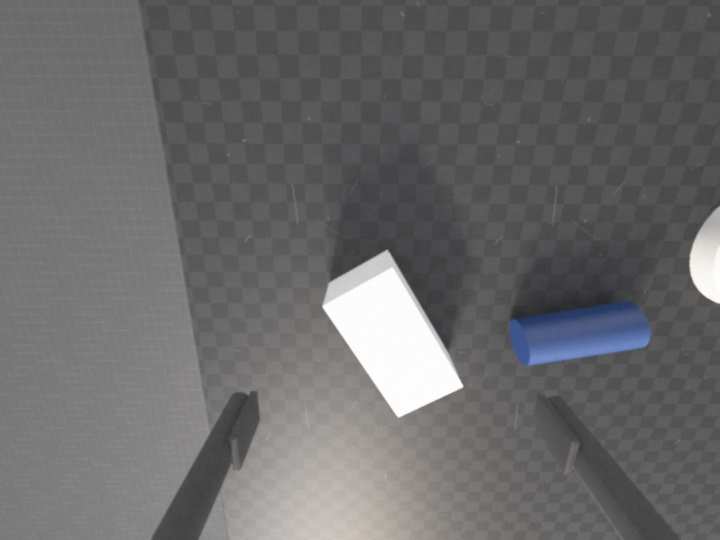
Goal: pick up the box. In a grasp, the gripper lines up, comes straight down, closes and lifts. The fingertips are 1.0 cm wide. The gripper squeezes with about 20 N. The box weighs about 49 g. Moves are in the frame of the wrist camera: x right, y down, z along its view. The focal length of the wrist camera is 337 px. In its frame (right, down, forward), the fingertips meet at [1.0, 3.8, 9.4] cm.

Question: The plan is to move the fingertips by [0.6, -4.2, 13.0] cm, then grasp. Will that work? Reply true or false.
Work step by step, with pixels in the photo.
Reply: Open fingertips: [325, 264] and [441, 265]
Their height above the table: 1.7 cm
Way in: clear.
The fingers overlap it by 2.5 cm from their tips.
They only catch its edge, so the first finger pushes it aside.
Answer: false
